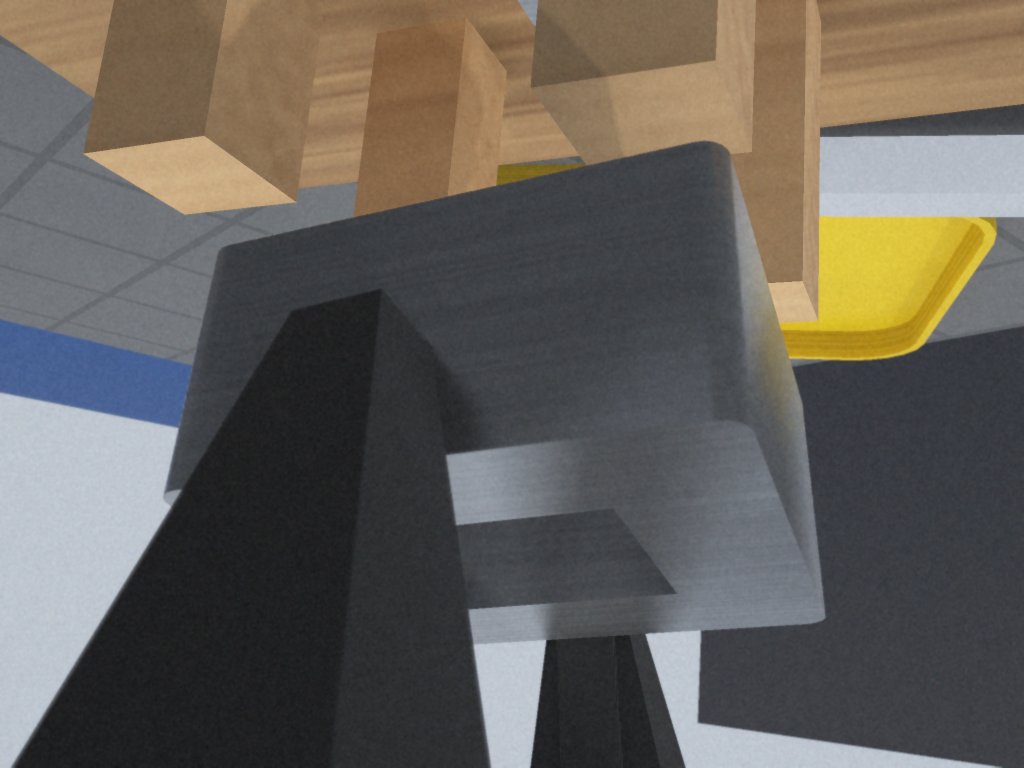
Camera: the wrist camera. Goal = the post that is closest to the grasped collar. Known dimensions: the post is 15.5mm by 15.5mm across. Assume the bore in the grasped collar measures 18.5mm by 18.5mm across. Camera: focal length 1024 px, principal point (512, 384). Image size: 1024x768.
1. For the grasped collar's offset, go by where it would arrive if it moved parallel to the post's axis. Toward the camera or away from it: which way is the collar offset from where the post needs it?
Away
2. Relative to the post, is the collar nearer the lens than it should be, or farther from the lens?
Farther
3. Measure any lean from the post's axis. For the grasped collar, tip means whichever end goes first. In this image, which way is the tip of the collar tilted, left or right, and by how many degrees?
Left, 3 degrees
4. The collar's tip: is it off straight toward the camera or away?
Away, by 15°.
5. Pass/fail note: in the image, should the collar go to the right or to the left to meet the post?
To the right
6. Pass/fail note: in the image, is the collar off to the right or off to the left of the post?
Off to the left
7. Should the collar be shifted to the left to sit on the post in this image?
No
